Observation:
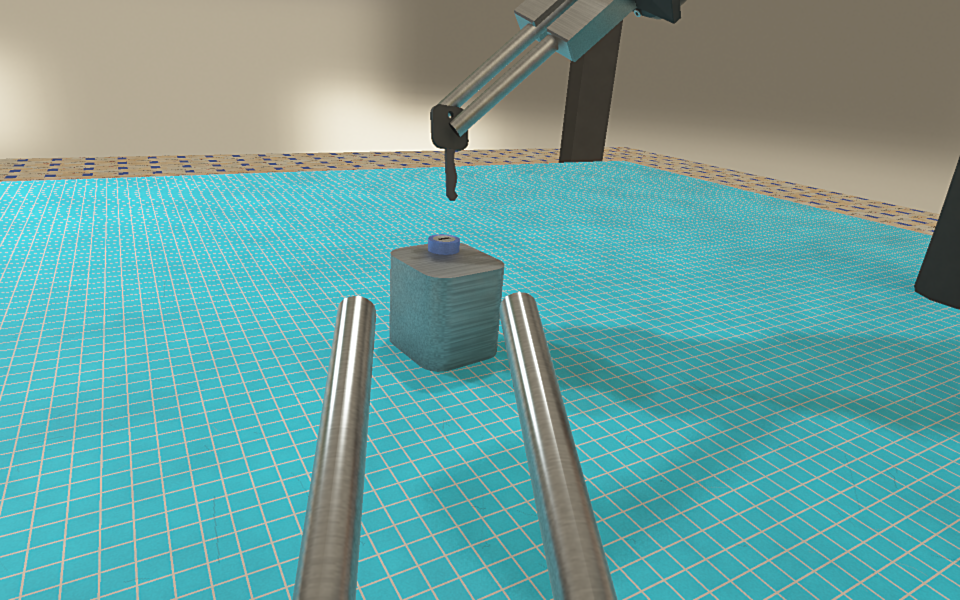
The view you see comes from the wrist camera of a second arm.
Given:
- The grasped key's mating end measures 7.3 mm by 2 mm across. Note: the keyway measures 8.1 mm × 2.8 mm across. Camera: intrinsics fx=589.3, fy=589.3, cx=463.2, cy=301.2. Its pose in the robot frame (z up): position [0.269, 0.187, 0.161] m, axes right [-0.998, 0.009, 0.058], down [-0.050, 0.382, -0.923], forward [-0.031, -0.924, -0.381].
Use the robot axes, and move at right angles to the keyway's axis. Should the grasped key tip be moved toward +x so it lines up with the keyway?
yes

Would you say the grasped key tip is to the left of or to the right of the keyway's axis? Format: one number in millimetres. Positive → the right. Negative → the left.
3.7

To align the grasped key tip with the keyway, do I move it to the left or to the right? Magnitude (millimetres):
3.7 mm left

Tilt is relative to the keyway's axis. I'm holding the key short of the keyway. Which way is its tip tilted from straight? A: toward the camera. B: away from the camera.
A

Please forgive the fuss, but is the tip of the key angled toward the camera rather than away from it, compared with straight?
Yes

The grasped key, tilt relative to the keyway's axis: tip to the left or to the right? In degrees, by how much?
5° right

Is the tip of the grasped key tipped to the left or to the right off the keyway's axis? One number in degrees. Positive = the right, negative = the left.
5

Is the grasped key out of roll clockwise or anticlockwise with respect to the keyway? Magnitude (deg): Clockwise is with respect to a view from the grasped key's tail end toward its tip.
Hard to tell from this view: somewhere between 5° clockwise and 32° anticlockwise. I'd look again from closer, or from another side.

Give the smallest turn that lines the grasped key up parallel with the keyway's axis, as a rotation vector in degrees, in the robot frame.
[-20, -5, 0]

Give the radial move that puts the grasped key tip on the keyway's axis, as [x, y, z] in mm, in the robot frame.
[3.7, -0.3, 0.0]

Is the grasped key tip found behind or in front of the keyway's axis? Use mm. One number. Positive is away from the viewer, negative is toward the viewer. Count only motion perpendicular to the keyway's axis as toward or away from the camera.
-0.3

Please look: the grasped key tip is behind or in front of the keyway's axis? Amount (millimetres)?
0.3 mm in front

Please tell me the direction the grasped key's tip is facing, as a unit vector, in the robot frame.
[-0.09, 0.34, -0.94]

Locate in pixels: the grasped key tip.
(452, 200)

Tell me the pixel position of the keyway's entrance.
(444, 238)

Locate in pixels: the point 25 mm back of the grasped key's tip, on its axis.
(450, 157)

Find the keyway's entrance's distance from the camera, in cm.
35.0 cm

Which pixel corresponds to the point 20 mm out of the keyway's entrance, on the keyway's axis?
(445, 205)

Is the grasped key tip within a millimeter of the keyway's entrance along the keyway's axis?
no

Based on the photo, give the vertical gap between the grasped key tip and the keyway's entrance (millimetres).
22.8

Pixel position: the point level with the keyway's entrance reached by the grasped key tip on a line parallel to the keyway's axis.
(450, 239)

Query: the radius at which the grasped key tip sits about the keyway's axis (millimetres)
3.7
